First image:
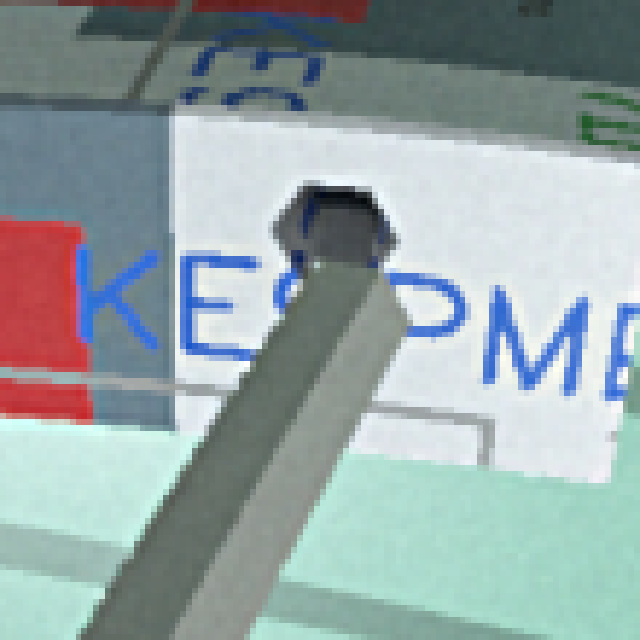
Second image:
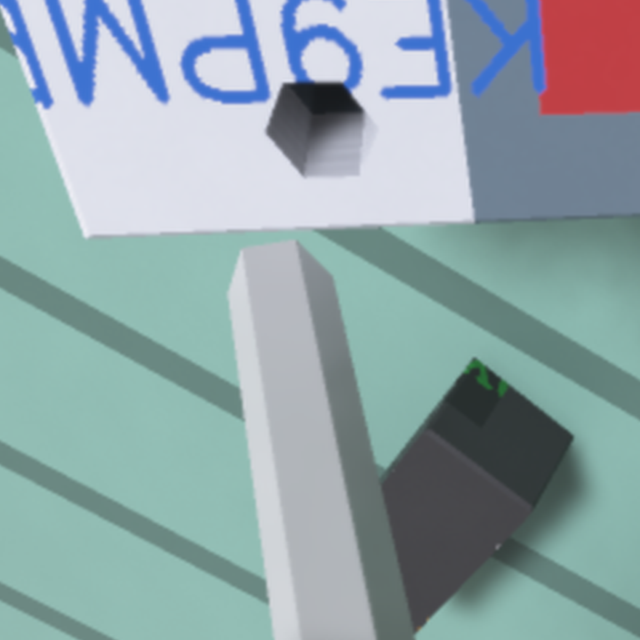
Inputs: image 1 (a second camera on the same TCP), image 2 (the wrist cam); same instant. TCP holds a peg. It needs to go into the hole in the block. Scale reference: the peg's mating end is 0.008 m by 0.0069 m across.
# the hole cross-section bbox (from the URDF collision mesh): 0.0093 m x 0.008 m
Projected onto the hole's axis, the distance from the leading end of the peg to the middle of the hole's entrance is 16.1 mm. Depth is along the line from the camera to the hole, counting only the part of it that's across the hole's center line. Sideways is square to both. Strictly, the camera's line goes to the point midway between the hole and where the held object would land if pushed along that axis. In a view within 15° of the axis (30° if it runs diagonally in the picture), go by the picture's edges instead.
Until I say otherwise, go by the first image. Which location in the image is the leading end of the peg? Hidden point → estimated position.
[352, 308]

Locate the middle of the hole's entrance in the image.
[334, 235]

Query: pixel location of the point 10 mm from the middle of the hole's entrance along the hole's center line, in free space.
[314, 307]

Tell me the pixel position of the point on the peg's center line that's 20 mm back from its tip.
[243, 494]

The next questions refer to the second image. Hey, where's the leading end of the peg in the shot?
[280, 281]

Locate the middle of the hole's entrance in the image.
[322, 130]

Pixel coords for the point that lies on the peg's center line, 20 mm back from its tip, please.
[307, 434]

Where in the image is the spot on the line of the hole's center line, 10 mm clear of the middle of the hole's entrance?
[315, 192]

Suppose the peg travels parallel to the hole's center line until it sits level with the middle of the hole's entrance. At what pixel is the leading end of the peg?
[294, 177]

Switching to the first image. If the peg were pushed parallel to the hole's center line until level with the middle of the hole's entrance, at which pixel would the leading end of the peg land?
[381, 191]

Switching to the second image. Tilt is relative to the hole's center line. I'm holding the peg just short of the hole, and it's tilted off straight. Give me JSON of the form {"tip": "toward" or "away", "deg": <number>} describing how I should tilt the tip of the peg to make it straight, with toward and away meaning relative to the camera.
{"tip": "toward", "deg": 4}

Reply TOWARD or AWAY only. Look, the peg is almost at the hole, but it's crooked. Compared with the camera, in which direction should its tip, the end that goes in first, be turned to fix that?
TOWARD

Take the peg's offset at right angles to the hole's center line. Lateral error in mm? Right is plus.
-1.7 mm

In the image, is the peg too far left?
Yes

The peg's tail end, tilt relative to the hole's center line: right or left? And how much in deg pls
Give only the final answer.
9 degrees right

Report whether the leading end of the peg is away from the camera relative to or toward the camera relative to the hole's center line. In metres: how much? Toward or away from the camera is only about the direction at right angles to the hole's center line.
0.0047 m away

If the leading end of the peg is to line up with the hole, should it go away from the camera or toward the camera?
Toward
